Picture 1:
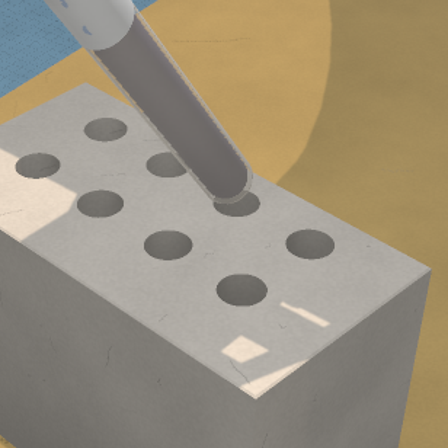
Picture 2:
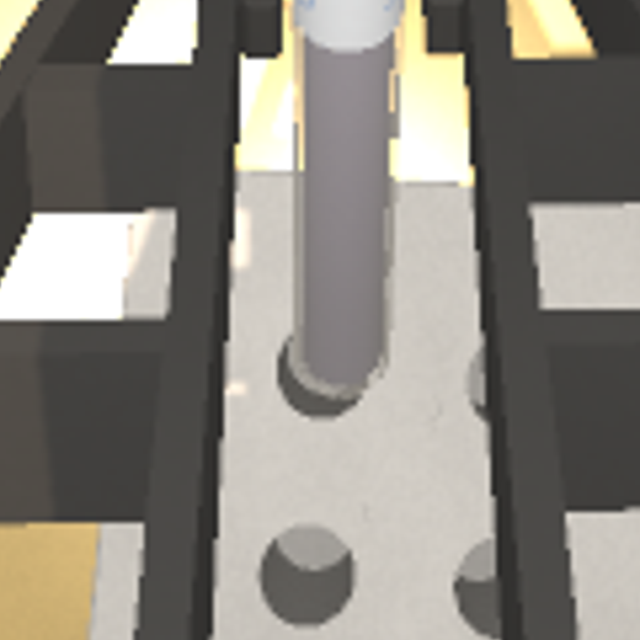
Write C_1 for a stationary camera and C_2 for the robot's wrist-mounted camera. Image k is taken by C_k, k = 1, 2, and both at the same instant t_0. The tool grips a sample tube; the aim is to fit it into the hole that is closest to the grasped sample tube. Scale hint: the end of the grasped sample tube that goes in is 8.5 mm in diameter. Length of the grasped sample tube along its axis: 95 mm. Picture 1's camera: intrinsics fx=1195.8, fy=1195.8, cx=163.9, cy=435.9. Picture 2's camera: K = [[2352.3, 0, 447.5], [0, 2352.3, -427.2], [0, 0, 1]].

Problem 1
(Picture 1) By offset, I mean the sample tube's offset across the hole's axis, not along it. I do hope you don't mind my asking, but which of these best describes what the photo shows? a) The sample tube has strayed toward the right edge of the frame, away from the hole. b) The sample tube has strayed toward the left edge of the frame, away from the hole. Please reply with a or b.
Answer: b
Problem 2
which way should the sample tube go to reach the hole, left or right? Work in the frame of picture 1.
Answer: right
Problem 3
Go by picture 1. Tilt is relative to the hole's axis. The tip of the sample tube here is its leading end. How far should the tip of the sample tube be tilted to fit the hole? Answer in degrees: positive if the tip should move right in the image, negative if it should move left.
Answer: -21°
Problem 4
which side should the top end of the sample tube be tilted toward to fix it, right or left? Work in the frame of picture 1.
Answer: right
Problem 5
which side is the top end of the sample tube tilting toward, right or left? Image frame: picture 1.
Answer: left
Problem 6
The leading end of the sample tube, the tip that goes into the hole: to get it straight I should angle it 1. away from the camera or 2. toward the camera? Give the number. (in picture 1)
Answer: 2
